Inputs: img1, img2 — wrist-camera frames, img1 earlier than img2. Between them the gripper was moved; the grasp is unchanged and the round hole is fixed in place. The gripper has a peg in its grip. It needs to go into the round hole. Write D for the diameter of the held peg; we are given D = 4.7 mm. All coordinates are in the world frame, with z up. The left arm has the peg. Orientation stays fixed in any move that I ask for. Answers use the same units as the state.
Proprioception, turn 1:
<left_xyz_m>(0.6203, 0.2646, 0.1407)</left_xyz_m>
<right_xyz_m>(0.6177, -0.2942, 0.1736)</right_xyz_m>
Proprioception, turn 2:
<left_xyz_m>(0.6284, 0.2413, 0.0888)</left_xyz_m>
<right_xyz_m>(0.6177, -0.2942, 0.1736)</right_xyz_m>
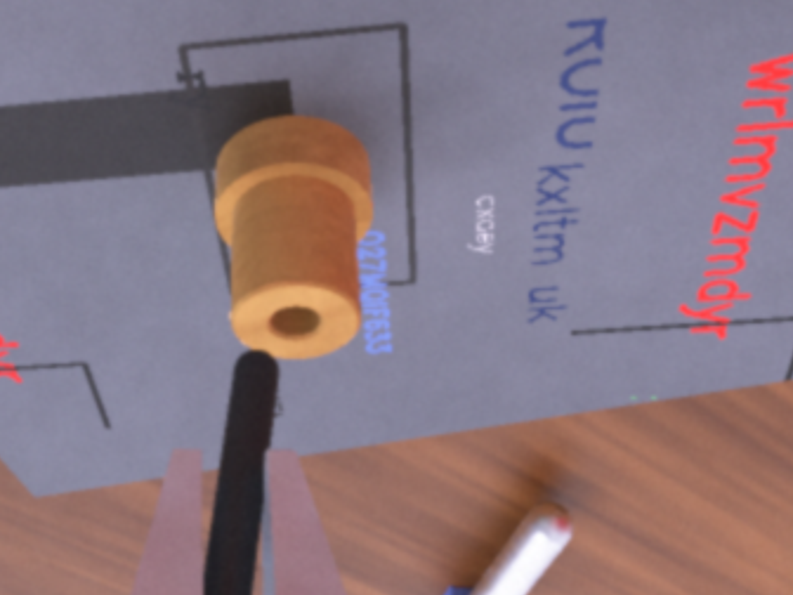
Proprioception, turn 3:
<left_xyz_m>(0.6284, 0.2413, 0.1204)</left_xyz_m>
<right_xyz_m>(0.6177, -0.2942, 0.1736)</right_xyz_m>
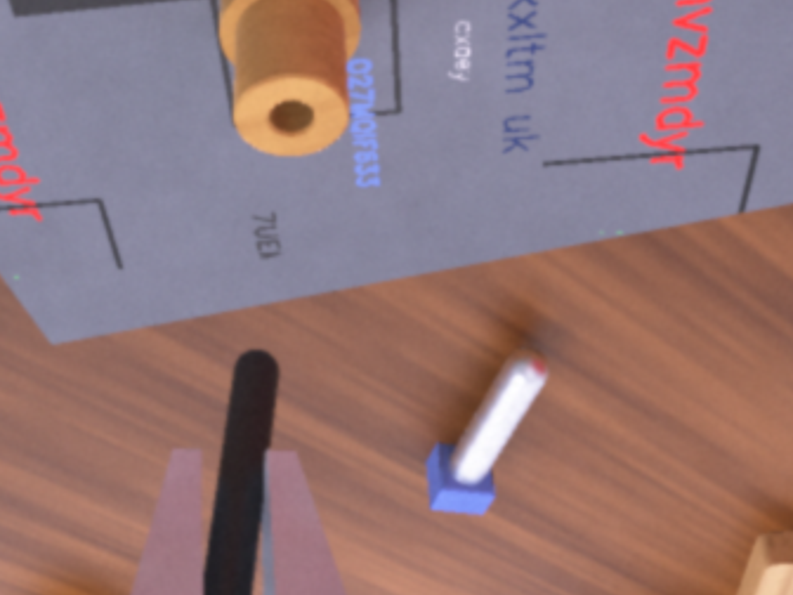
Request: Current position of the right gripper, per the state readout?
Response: (0.6177, -0.2942, 0.1736)
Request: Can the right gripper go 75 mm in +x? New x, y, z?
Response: (0.6927, -0.2942, 0.1736)
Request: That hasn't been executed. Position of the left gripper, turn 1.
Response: (0.6203, 0.2646, 0.1407)
